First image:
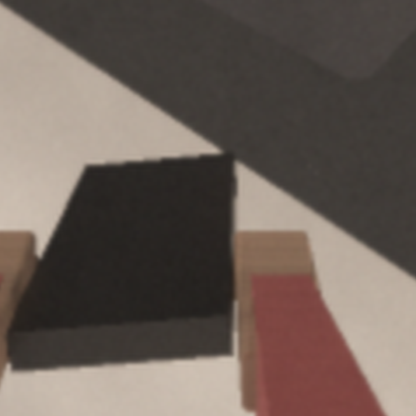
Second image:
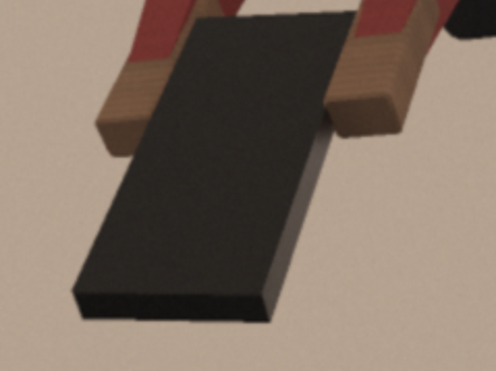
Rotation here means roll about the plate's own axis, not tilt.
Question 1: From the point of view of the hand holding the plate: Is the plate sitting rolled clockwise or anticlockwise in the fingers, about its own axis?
Anticlockwise
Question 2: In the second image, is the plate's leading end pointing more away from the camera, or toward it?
Toward
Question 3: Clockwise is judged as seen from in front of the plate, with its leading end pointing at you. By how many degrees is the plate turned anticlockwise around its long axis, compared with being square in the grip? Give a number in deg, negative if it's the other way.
-6.1
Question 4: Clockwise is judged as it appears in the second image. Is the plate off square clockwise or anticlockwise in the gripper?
Clockwise
